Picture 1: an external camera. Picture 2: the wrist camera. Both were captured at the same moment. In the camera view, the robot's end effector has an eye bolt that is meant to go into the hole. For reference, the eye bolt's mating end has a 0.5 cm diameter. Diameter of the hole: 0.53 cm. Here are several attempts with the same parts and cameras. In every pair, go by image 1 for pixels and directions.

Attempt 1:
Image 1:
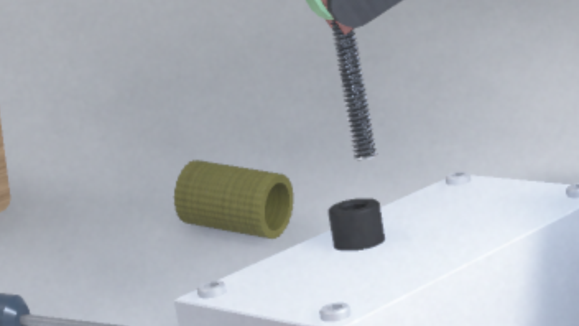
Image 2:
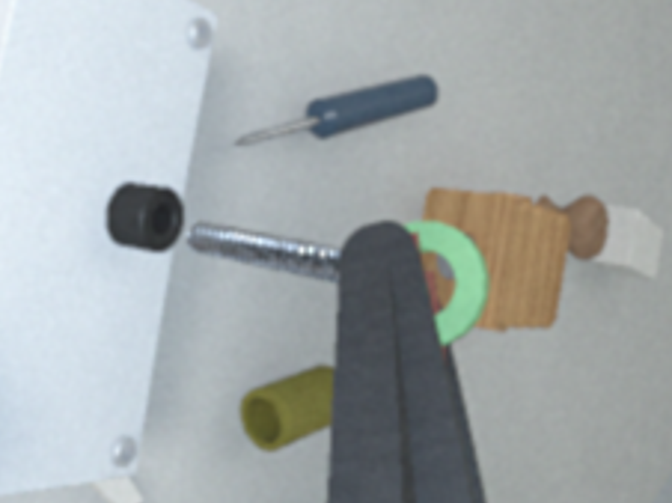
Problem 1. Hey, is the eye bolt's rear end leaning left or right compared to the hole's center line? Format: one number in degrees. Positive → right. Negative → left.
-1
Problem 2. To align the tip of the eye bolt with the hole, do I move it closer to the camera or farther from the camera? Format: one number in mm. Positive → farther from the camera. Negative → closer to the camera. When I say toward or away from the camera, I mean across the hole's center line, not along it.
+2
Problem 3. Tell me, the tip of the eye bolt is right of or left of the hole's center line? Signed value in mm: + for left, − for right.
-4
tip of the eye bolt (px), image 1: [365, 157]
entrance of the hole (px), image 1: [353, 205]
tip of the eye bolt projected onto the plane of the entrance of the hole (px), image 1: [373, 204]

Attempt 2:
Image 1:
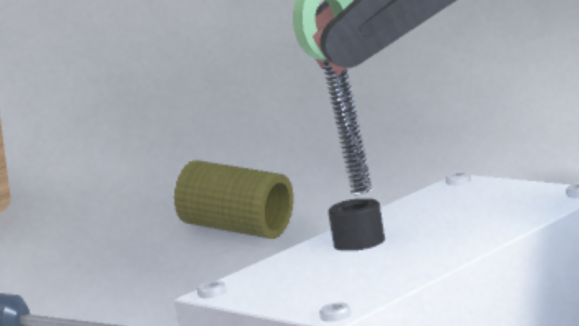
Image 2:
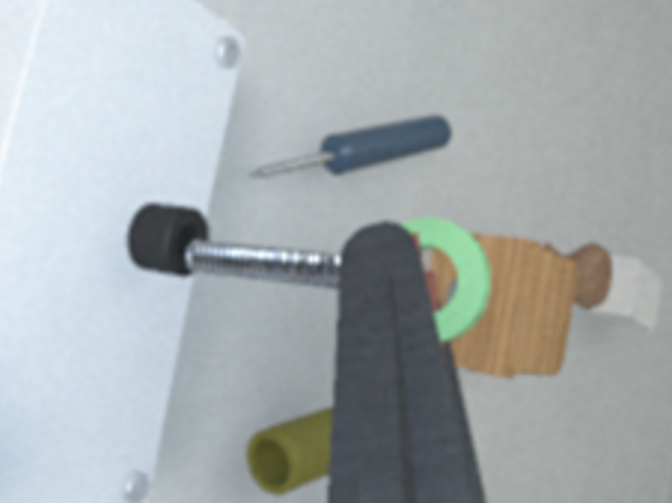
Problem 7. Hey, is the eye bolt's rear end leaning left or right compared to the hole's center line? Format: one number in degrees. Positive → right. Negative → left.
-3
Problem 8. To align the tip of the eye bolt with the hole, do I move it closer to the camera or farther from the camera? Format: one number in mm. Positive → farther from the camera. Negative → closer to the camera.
-1
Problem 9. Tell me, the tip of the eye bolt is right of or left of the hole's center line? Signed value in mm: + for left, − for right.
-2
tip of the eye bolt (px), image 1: [361, 191]
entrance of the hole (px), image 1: [353, 205]
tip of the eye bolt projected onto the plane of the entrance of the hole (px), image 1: [363, 203]

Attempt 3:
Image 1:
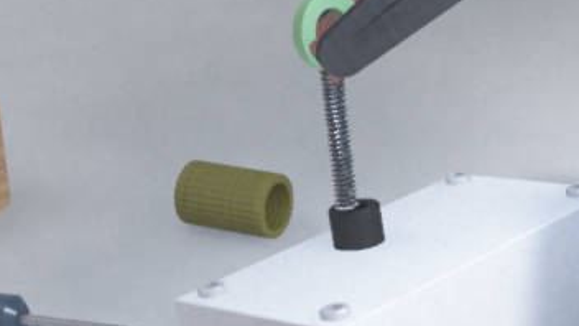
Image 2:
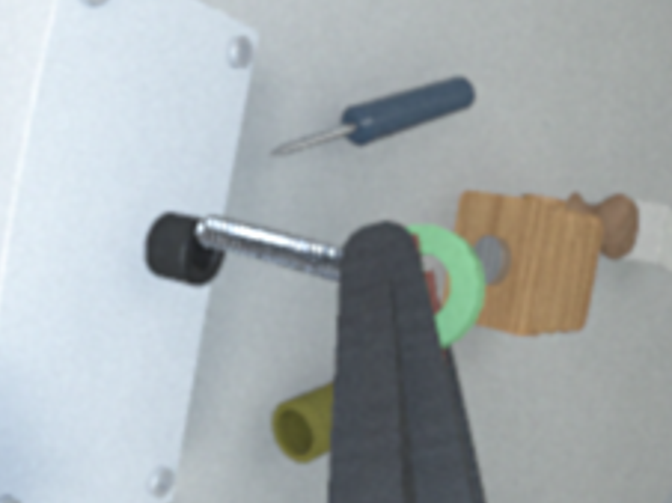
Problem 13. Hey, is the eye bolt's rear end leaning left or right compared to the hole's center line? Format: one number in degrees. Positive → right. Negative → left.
+3
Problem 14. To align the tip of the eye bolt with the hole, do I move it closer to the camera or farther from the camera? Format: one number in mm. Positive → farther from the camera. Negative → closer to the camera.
+4
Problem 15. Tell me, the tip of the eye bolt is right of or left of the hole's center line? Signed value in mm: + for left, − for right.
+1
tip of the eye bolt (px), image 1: [346, 206]
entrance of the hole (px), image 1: [353, 205]
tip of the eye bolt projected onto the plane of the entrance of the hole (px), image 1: [347, 212]
